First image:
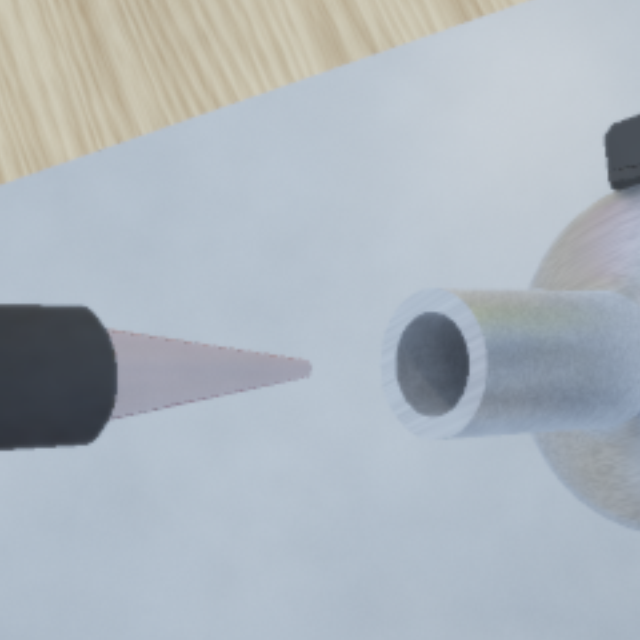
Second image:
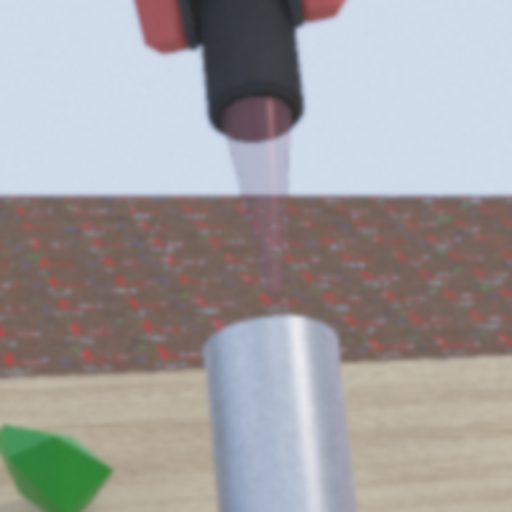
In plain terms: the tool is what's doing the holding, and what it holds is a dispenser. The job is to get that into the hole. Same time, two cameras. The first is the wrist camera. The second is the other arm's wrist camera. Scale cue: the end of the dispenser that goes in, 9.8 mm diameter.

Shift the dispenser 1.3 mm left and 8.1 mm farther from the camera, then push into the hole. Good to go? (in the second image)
Not yet. That move goes the wrong way. Shift the dispenser 1.3 mm left and 8.1 mm closer to the camera. Then slide it straight in.
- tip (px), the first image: [306, 368]
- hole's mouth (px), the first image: [431, 364]
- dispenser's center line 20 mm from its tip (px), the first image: [152, 373]
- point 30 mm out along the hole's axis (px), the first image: [206, 371]
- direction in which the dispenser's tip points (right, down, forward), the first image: [0.83, -0.04, 0.56]
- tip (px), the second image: [275, 295]
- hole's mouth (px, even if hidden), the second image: [270, 346]
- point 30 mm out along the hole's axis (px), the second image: [249, 139]
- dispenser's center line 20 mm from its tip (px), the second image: [261, 165]
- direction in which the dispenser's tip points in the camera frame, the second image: [0.09, 0.96, -0.27]
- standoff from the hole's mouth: 11.1 mm
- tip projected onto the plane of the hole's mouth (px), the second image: [283, 371]
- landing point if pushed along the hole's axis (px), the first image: [381, 366]
